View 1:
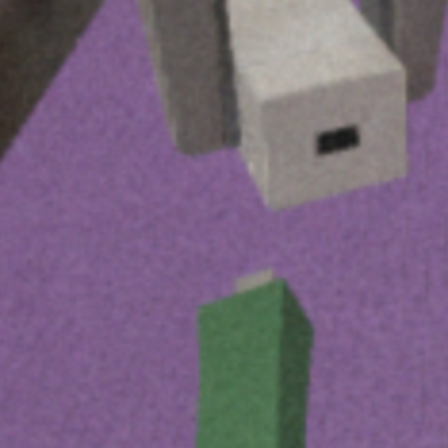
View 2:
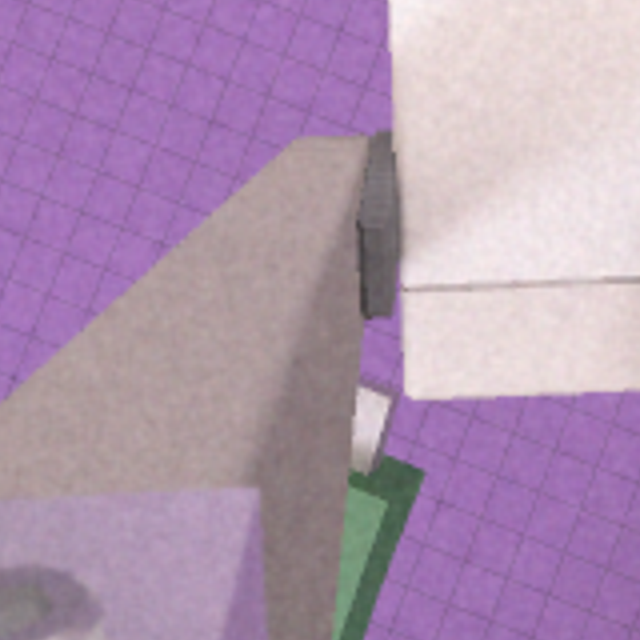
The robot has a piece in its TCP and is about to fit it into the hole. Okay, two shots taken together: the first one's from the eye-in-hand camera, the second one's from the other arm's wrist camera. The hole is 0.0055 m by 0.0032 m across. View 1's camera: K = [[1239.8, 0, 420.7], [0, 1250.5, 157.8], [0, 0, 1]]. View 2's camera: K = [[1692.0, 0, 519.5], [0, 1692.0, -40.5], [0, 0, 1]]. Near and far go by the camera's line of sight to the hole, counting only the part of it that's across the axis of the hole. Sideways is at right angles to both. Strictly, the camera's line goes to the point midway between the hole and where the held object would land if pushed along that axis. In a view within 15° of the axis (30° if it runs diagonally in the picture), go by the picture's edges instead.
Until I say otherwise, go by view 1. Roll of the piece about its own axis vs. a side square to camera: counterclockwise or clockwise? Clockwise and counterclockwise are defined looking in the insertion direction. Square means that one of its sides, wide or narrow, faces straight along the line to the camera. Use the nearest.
counterclockwise
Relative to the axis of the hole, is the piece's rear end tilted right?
no
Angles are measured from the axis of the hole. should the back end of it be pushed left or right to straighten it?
right
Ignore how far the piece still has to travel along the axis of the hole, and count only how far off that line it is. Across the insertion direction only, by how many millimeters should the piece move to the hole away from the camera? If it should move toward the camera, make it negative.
-8.6 mm
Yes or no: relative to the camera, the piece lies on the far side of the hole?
Yes
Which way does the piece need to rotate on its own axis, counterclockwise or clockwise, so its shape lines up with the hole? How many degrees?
Can't tell exactly from this view: somewhere between 39 degrees clockwise and 9 degrees clockwise. I'd look again from closer, or from another side.
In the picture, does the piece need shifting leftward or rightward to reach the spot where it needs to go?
It needs shifting rightward.
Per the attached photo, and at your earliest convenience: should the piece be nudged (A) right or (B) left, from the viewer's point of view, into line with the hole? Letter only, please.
A
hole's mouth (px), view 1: [337, 140]
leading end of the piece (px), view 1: [258, 279]
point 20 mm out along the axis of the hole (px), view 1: [398, 231]
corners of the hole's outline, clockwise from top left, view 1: [316, 134], [357, 124], [358, 145], [317, 156]
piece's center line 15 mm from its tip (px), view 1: [254, 368]
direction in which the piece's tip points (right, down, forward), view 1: [-0.08, -0.60, 0.80]
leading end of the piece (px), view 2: [370, 385]
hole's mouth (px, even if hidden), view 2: [534, 362]
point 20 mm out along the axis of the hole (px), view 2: [543, 618]
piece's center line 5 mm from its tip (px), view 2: [354, 440]
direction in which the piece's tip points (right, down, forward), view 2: [0.29, -0.96, -0.07]
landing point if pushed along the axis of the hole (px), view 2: [368, 322]
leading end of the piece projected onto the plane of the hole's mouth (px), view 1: [245, 254]
